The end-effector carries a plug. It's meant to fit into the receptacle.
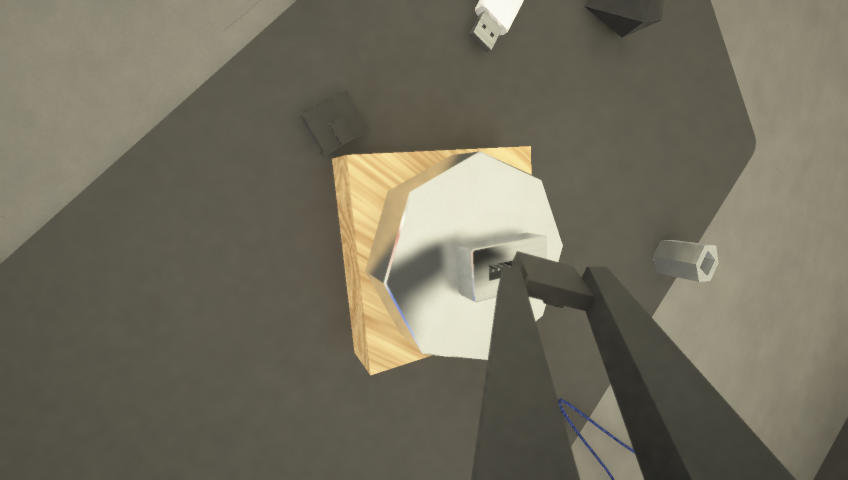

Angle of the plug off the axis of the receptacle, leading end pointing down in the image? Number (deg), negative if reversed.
-26.1
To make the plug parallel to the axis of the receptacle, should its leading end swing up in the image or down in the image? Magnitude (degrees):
Down, 26.1°
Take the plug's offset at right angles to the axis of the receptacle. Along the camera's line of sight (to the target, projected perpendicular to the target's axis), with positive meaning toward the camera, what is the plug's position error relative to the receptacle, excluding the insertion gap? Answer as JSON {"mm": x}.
{"mm": -1}
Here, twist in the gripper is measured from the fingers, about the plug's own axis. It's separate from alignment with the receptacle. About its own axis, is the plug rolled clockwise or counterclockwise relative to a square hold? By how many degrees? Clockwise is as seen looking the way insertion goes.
Clockwise, 16.7°
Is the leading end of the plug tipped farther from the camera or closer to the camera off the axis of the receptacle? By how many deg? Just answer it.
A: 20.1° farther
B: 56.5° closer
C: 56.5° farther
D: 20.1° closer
A
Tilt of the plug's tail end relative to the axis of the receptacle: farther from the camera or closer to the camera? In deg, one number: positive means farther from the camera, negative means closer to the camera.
-20.1
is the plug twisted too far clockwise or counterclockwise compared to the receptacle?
clockwise
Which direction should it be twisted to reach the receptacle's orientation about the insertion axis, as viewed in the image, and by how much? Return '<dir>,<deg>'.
counterclockwise,16.7
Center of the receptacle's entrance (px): (512, 267)
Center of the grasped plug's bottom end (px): (542, 264)
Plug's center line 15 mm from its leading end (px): (556, 290)
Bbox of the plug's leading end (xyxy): [510, 250, 573, 277]
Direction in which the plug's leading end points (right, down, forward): [0.00, -0.46, 0.89]
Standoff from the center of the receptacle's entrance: 12 mm
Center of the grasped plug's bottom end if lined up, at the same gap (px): (536, 275)
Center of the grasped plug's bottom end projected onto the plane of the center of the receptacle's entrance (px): (517, 257)
